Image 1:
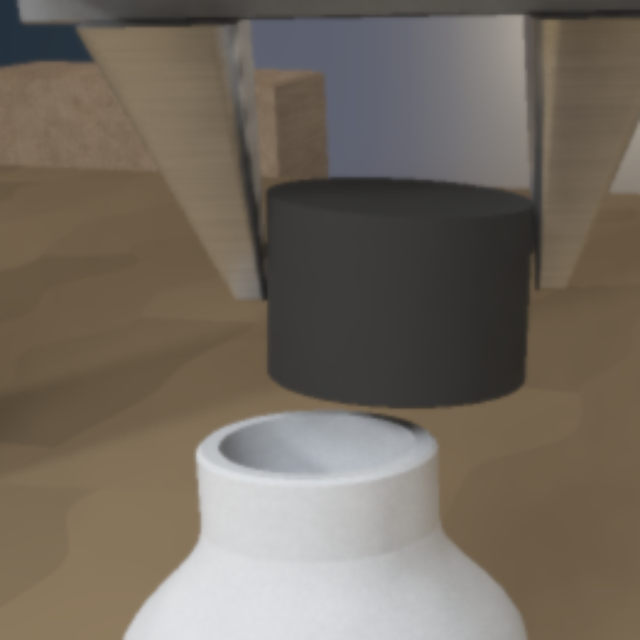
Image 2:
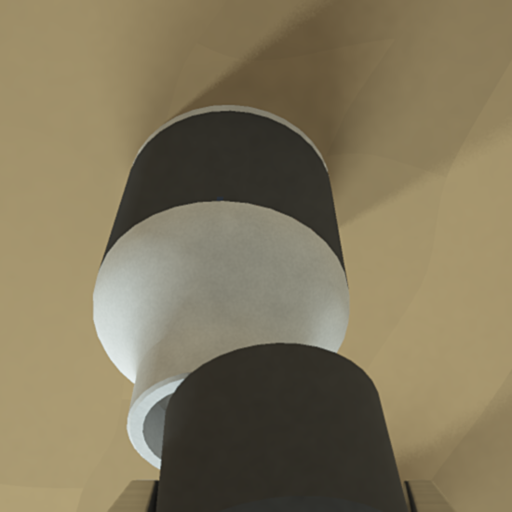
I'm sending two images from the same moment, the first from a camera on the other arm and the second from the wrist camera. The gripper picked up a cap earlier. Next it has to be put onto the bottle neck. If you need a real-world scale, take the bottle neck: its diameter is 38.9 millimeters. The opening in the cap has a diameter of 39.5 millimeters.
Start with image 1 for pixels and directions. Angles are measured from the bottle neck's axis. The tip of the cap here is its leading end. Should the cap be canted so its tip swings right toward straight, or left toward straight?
Right
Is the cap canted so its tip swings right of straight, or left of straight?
Left
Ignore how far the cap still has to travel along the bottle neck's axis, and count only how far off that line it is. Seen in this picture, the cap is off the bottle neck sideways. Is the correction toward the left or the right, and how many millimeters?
Toward the left, 13.6 mm
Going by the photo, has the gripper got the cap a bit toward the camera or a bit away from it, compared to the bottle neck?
A bit away from the camera, 13.5 mm.
